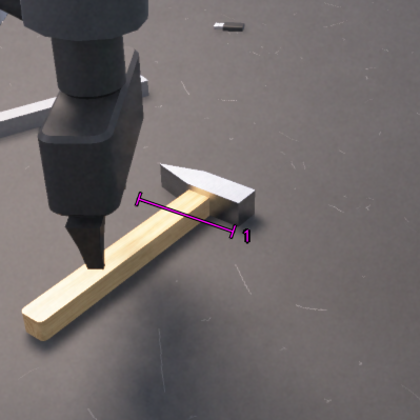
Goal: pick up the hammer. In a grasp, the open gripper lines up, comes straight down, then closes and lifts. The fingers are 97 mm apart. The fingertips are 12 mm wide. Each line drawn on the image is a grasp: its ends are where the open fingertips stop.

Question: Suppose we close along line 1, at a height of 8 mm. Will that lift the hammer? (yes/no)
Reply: yes
